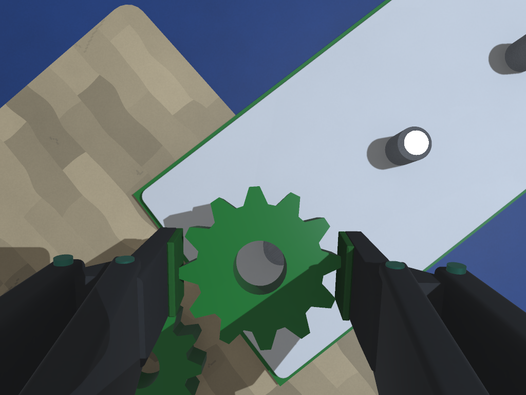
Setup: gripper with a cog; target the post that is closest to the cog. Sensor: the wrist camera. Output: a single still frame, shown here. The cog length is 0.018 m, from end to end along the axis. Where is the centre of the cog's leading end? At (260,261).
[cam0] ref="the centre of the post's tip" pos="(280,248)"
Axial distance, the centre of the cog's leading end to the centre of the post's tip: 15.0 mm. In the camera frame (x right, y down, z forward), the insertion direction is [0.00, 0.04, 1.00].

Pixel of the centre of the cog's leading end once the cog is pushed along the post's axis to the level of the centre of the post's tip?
(260,257)
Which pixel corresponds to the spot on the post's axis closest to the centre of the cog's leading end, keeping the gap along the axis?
(282,251)
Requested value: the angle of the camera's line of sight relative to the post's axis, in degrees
5
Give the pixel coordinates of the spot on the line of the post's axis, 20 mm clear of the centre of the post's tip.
(283,252)
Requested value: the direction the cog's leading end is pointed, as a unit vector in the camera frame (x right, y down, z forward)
[0.00, 0.04, 1.00]
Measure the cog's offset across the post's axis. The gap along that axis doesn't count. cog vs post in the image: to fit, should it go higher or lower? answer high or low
high
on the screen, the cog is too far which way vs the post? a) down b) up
a
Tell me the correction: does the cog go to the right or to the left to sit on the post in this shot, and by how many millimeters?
To the right, 8.1 millimeters
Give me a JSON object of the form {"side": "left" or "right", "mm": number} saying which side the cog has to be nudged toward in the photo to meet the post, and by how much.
{"side": "right", "mm": 8.1}
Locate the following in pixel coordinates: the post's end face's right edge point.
(293,248)
